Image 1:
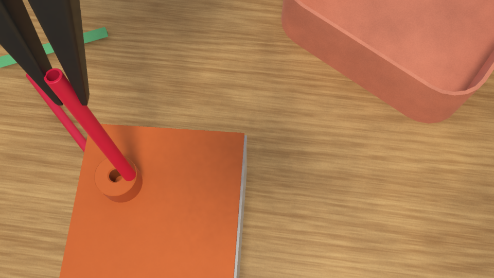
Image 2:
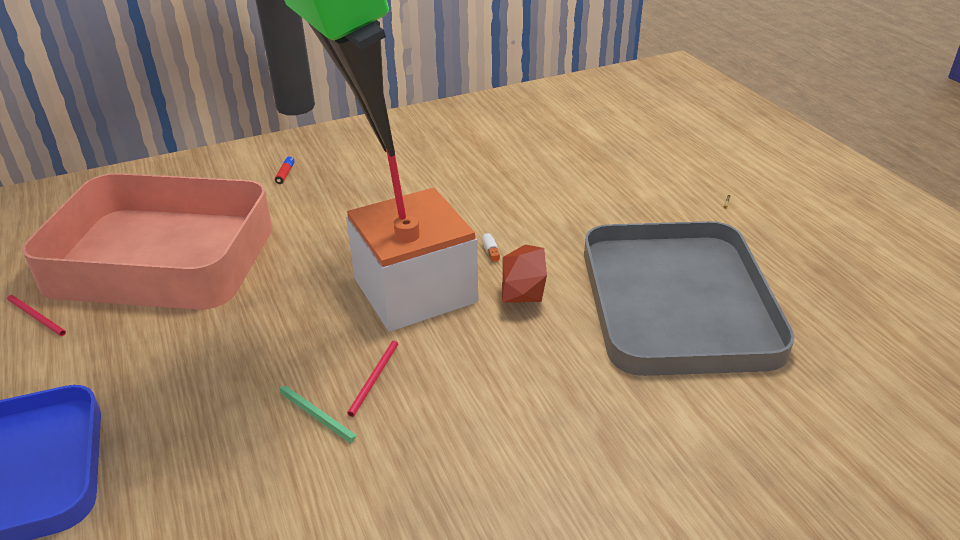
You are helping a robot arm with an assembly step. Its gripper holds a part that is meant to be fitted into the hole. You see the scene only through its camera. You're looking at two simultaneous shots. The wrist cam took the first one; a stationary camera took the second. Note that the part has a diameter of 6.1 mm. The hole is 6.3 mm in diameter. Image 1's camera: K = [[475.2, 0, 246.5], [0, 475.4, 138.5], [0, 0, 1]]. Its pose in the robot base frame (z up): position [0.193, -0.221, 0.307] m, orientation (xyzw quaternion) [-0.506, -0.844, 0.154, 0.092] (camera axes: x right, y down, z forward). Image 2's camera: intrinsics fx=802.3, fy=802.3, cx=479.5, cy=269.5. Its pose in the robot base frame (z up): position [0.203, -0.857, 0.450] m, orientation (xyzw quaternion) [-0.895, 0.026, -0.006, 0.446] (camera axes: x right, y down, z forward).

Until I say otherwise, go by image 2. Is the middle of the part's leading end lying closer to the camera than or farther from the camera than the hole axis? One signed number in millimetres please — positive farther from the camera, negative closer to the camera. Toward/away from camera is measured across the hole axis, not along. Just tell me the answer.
6
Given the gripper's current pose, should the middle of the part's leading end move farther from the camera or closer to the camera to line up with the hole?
closer
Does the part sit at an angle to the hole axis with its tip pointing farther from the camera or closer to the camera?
farther
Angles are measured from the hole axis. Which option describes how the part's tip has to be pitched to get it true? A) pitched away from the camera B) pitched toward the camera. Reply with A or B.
B
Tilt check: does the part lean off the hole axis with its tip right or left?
right
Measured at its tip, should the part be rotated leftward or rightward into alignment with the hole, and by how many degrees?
Leftward, 4.2°
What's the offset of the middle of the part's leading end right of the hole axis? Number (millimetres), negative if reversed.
-3
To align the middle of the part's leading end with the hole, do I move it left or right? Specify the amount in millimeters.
3 mm right
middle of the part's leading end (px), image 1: [129, 175]
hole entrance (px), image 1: [115, 175]
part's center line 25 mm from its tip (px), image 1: [112, 152]
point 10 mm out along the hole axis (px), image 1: [109, 168]
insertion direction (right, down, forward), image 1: [0.00, 0.35, 0.94]
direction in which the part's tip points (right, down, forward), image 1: [0.08, 0.46, 0.89]
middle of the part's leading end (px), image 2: [402, 217]
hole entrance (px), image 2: [406, 221]
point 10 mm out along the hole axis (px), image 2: [405, 211]
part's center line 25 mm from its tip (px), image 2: [398, 193]
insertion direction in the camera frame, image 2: [0.01, 0.80, 0.60]
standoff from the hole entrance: 1 mm
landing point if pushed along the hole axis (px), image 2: [402, 217]
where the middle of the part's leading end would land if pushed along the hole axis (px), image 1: [129, 175]
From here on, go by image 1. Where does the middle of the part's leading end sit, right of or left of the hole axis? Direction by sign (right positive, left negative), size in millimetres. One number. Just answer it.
7
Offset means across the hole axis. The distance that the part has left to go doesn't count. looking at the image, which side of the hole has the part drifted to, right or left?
right
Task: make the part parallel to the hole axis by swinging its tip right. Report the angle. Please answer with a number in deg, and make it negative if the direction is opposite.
-4.7
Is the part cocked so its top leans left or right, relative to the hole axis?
left
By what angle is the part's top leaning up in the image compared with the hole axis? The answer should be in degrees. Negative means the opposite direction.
6.7
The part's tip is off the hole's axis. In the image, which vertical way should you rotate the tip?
Up
